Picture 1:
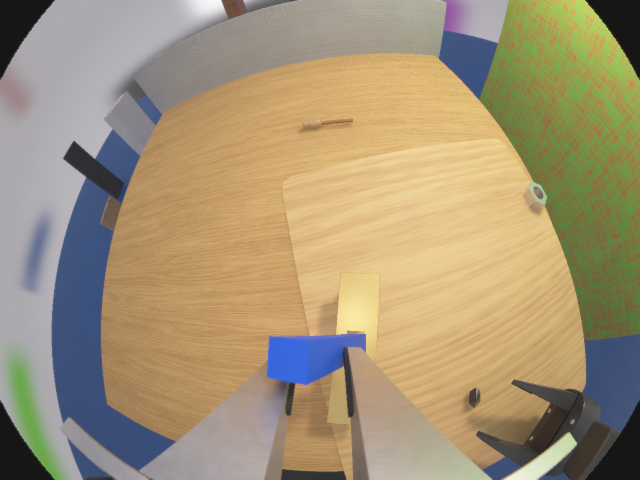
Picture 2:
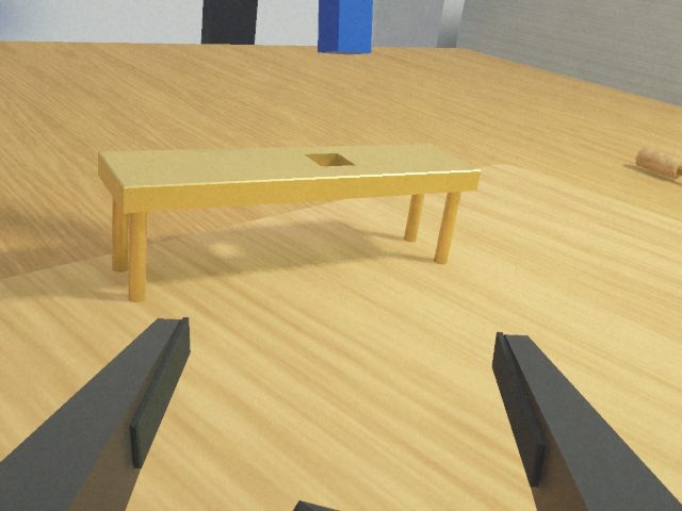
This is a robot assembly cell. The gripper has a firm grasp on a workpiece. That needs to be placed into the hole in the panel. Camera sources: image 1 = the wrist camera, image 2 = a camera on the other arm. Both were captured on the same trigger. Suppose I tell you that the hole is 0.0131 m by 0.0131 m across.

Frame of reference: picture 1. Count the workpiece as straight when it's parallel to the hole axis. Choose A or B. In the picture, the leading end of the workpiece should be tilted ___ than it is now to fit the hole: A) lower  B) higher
B

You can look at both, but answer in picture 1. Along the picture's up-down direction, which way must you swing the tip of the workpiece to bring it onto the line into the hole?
Upward

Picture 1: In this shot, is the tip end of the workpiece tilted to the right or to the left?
It's tilted to the right.

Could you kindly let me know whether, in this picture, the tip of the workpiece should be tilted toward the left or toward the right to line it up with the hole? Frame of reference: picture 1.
The tip should be tilted toward the left.

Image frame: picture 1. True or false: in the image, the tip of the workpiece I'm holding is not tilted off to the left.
True
